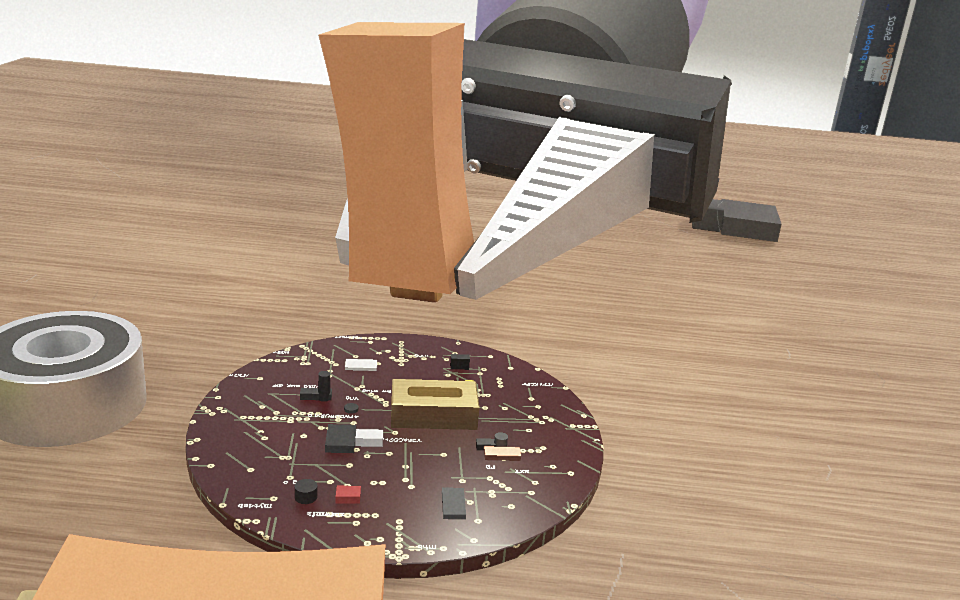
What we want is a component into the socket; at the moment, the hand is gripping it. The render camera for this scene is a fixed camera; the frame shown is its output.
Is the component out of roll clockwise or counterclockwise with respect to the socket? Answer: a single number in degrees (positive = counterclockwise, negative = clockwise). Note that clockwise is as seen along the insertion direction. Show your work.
Across its lower end, its midline runs from [394, 293] to [439, 299]
Matched to the socket, that would run from [391, 298] to [441, 294]
So it's rolled about 27° clockwise
=> -27
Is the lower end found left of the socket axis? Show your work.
Lower end at [416, 296], socket at [435, 391]
Gap along the axis ≈ 30.1 mm
Pushed straight in, it lands at [411, 391]
Its miss has a component of 23.7 px left
Scale that way ≈ 3.45 px/mm
Offset = 23.7 / 3.45 = 6.9 mm
=> Yes
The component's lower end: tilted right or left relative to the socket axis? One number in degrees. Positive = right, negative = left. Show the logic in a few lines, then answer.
Lower end at [416, 296]
50 mm back along its center line: [400, 117]
If it were straight, that would be at [426, 117]
The difference has a component of 25.6 px left
At about 3.96 px/mm, that's 25.6 / 3.96 = 6.5 mm
Its back end leans asin(6.5 / 50) = 7° that way, so its lower end points right
=> 7
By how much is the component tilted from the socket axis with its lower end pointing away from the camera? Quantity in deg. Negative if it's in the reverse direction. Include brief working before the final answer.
If it were straight, the component would be seen about 66° from end-on
It's seen about 65° from end-on
Its back end leans 66 - 65 = 1° closer to the camera, so its lower end points farther from the camera
=> 1
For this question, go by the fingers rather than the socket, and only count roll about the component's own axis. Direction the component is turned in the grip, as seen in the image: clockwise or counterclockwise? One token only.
counterclockwise
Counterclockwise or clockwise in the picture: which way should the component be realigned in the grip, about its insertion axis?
clockwise
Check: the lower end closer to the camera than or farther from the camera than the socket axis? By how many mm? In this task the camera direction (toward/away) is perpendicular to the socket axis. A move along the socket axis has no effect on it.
0.2 mm closer
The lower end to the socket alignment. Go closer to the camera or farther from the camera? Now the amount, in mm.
0.2 mm farther
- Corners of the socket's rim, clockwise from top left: [407, 386], [462, 387], [463, 397], [407, 396]
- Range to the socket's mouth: 26.6 cm
